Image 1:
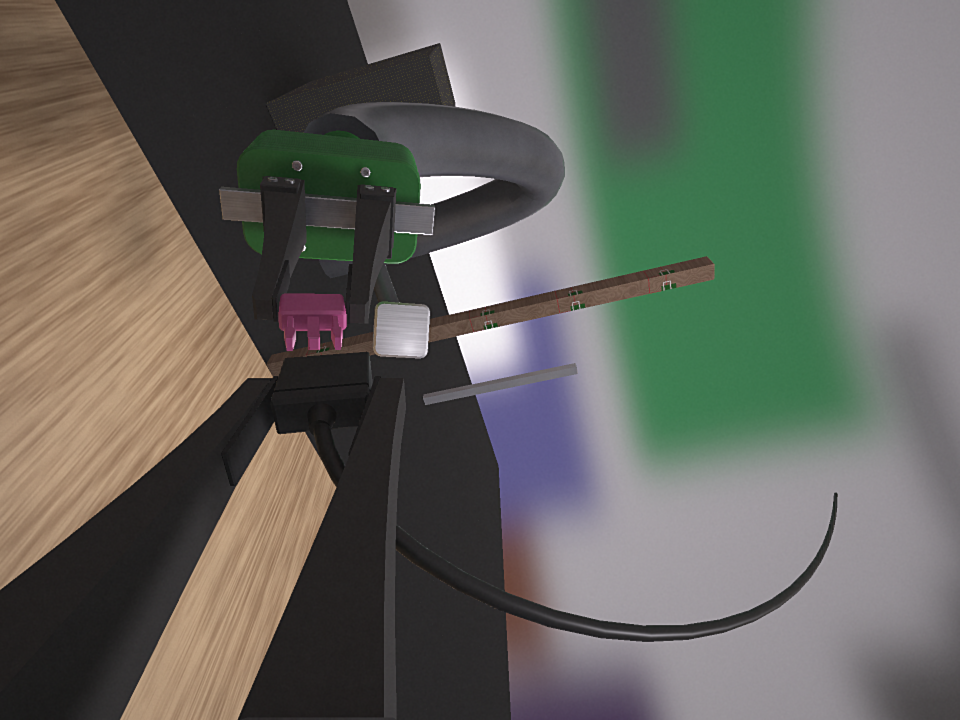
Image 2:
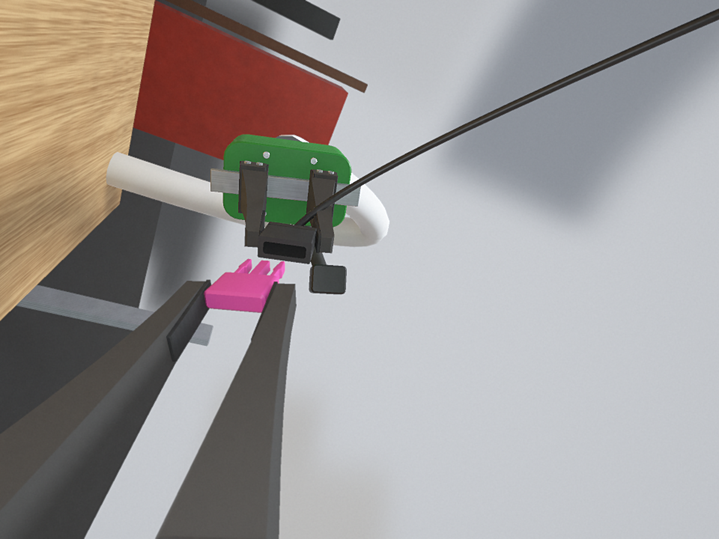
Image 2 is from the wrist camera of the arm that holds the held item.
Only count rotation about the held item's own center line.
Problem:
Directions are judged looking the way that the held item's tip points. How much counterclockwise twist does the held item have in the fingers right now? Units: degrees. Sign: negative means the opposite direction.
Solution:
0
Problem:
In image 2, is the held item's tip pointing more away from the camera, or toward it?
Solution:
away
